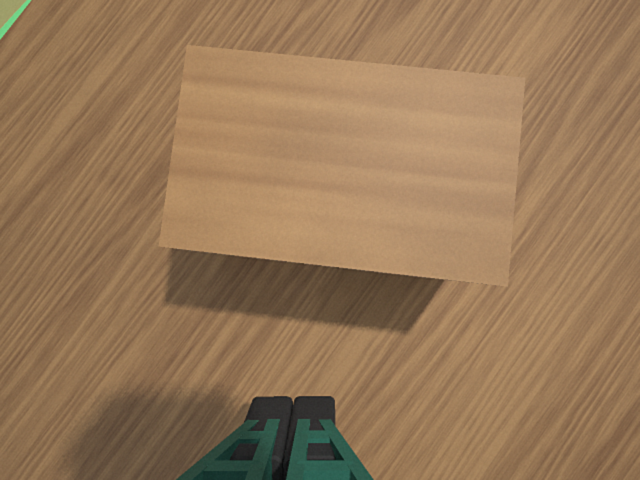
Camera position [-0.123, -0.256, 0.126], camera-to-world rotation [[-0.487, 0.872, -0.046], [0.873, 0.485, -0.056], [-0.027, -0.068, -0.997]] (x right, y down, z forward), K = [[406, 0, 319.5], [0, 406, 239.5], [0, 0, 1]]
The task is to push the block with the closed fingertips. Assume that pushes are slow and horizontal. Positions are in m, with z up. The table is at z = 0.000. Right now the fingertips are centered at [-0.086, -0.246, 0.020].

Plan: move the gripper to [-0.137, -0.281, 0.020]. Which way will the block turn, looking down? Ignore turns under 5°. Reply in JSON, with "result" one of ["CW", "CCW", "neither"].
{"result": "CW"}
